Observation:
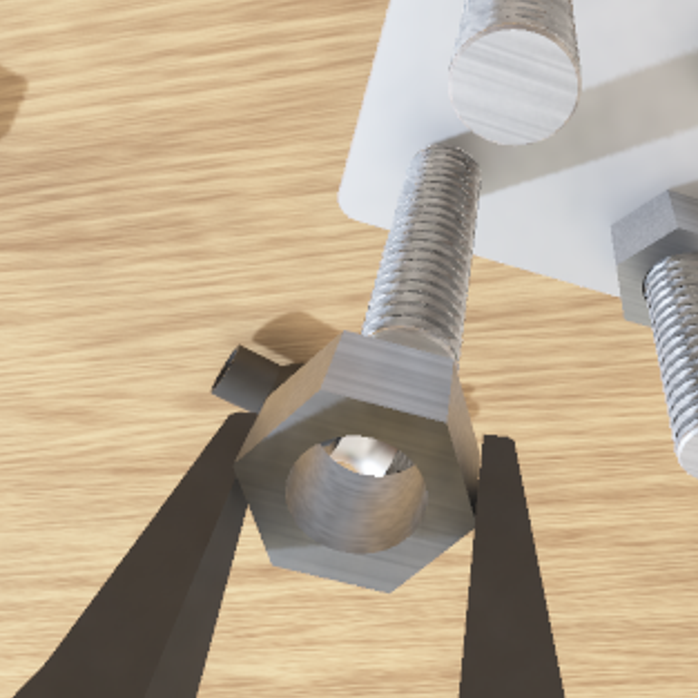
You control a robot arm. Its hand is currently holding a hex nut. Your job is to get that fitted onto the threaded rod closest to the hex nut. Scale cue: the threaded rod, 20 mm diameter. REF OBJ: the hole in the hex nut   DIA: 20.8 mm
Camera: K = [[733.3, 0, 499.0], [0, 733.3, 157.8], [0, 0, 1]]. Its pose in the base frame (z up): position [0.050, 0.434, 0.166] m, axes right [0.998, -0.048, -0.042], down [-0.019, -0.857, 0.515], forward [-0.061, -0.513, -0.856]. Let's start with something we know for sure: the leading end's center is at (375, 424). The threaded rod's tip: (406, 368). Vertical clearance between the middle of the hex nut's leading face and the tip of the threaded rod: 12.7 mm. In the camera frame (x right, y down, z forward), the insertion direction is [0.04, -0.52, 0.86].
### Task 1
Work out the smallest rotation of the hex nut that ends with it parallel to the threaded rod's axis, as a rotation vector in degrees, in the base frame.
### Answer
[15, -3, 0]

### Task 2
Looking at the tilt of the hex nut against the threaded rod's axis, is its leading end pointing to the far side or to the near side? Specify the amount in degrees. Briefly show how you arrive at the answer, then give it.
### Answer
Leading end at (375, 424)
10 mm back along its center line: (364, 464)
If it were straight, that would be at (363, 476)
The difference has a component of 10.3 px to the near side
At about 3.99 px/mm, that's 10.3 / 3.99 = 2.6 mm
Its rear end leans asin(2.6 / 10) = 15° that way, so its leading end points to the far side
So: far side, 15°

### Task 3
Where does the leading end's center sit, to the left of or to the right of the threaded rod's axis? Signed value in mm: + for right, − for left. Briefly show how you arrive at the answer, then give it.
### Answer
Leading end at (375, 424), threaded rod at (406, 368)
Gap along the axis ≈ 12.7 mm
Pushed straight on, it lands at (388, 367)
Its miss has a component of 17.7 px left
Scale that way ≈ 5.45 px/mm
Offset = 17.7 / 5.45 = 3.2 mm
So: -3.2
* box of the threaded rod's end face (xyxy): [357, 332, 454, 402]
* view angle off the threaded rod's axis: 48°
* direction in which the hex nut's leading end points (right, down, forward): [0.00, -0.28, 0.96]
